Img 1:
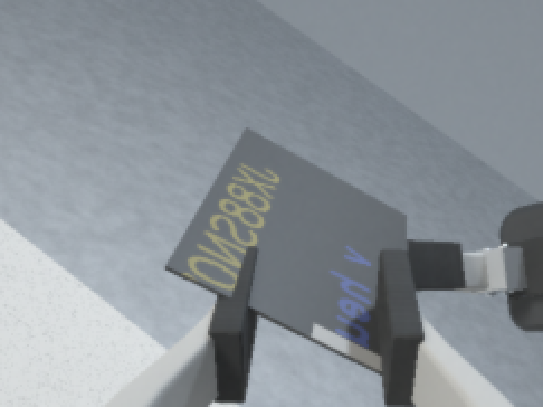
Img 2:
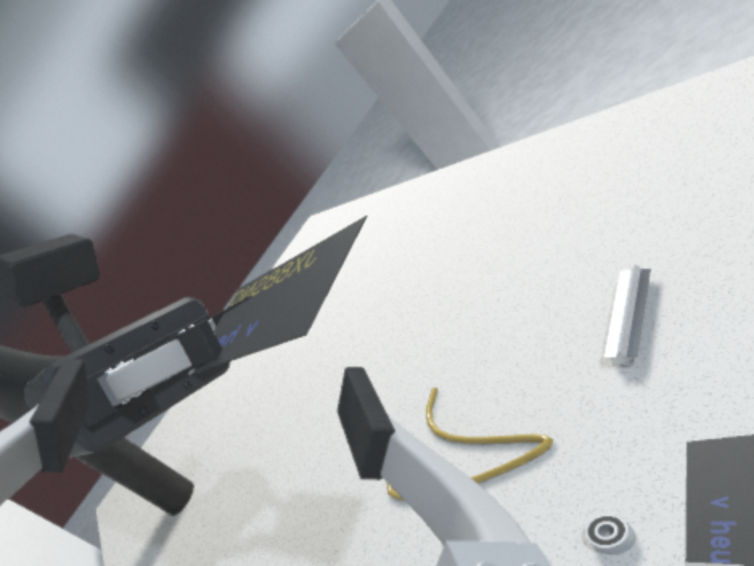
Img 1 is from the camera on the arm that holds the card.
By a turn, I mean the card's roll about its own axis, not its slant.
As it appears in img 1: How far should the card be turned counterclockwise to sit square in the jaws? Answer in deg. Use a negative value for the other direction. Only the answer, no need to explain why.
26.7
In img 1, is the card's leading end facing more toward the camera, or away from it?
away
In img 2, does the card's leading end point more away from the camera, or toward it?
toward
